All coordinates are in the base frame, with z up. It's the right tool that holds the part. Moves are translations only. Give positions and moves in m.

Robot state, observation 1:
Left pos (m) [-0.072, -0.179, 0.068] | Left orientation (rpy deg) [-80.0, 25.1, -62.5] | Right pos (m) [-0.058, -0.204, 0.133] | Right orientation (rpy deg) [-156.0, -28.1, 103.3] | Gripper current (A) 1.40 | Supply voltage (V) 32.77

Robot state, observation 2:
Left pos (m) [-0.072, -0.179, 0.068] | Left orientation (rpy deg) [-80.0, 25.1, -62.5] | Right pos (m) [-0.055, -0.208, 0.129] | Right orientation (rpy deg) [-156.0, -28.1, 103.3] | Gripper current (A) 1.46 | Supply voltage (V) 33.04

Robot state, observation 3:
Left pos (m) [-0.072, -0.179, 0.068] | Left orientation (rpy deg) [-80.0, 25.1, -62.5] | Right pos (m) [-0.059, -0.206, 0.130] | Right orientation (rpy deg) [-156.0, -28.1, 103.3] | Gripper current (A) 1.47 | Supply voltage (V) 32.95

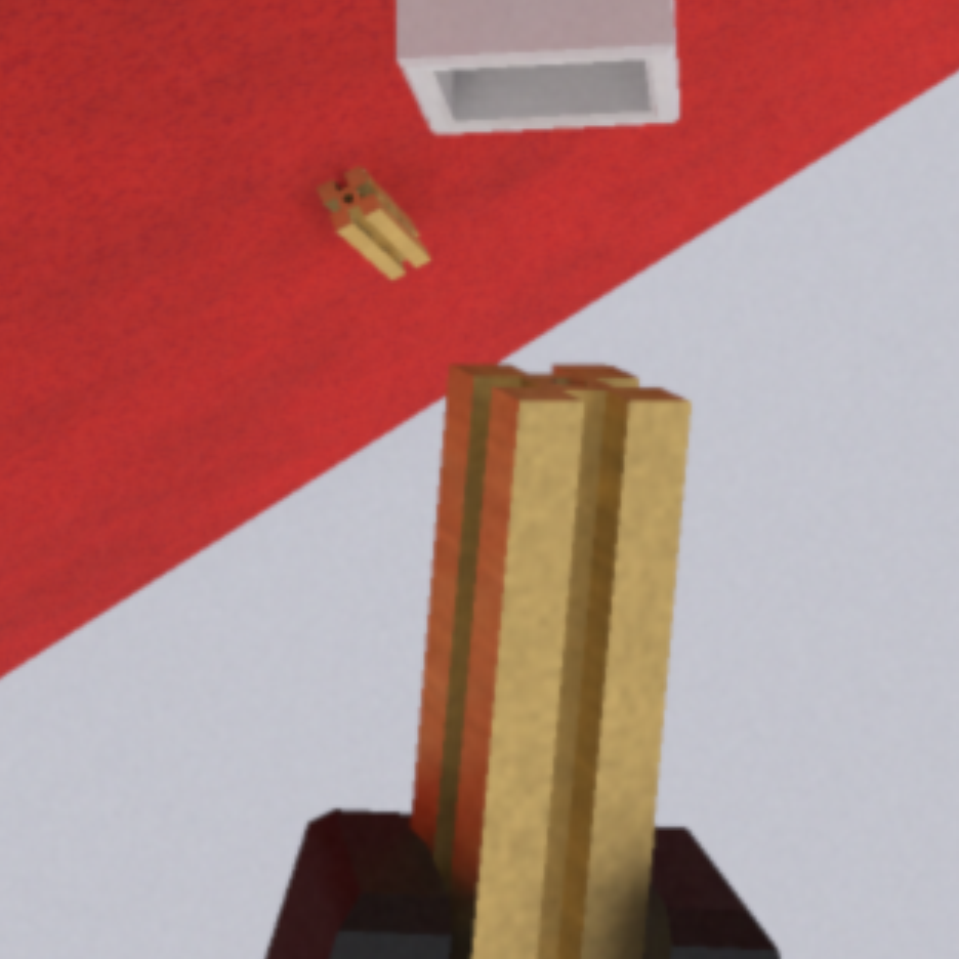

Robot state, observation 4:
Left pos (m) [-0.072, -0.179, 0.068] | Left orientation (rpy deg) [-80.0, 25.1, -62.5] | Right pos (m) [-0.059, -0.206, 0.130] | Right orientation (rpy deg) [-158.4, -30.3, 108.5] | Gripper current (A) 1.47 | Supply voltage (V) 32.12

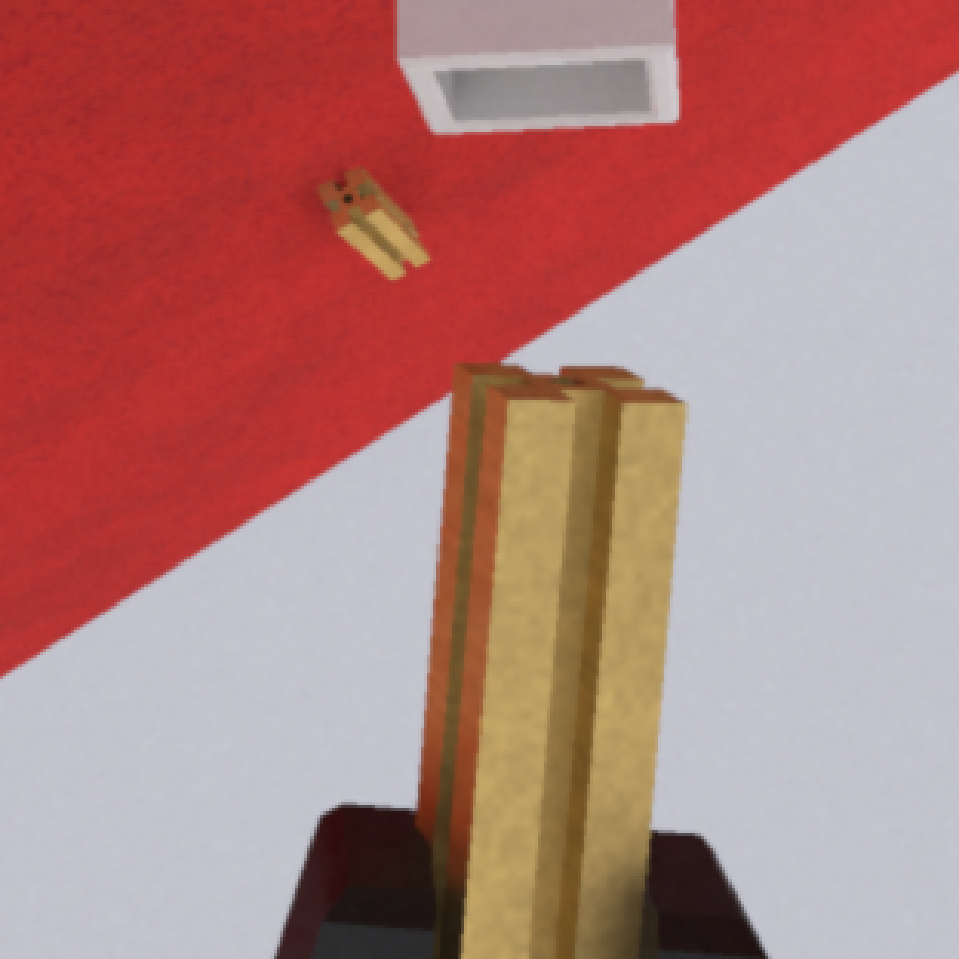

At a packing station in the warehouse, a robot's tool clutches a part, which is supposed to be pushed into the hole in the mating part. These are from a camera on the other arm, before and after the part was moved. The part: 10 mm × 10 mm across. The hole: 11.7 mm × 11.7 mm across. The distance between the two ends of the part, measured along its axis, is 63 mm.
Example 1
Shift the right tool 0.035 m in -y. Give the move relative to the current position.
[0.000, -0.035, 0.000]

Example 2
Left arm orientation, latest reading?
[-80.0, 25.1, -62.5]
